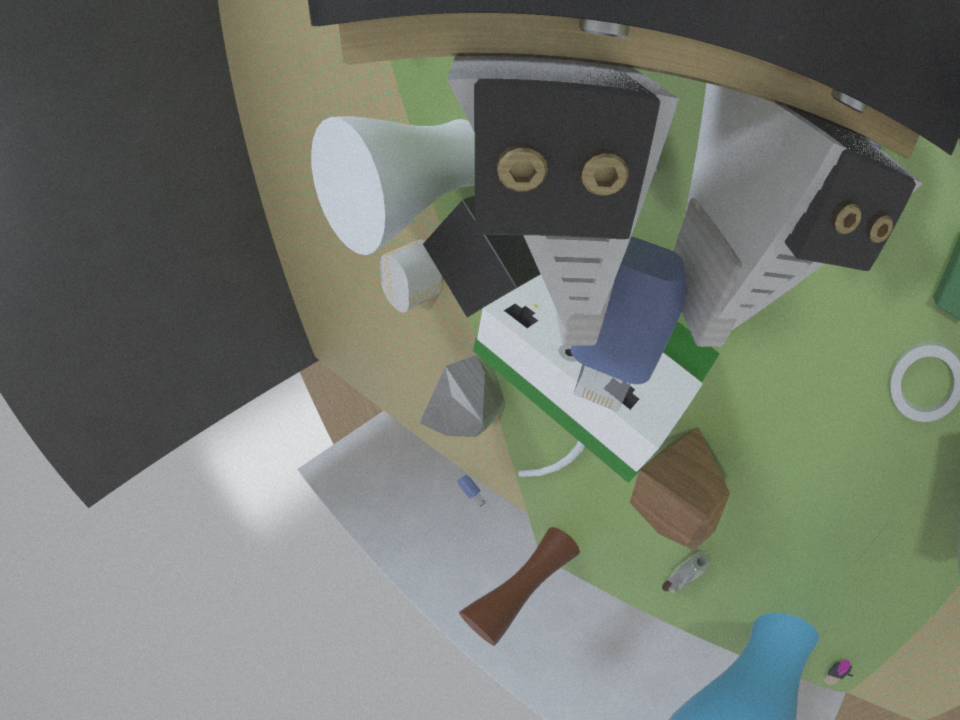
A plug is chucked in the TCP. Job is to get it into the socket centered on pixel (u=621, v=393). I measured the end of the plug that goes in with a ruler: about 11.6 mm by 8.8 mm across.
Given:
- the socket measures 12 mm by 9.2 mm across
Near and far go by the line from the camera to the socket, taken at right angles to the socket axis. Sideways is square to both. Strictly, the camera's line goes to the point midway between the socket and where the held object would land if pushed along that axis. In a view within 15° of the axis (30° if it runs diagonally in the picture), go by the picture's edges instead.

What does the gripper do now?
Swing the plug's back end 5.5° to the right and 5.0° away from the viewer, pivoting on its tip. Turn it 17.0° clockwise, as seen from its back end. Shift the plug 5.5 mm to the right and 30.8 mm away from the viewer. Then guide it straight in.
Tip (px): (599, 393)
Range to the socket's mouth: 14.5 cm
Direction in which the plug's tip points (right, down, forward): [0.00, 0.64, 0.77]
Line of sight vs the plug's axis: 38.1°
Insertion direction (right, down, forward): [-0.13, 0.64, 0.75]
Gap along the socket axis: 27.7 mm
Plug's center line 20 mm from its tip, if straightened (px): (630, 337)
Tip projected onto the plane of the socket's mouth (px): (566, 448)
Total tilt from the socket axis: 7.4°
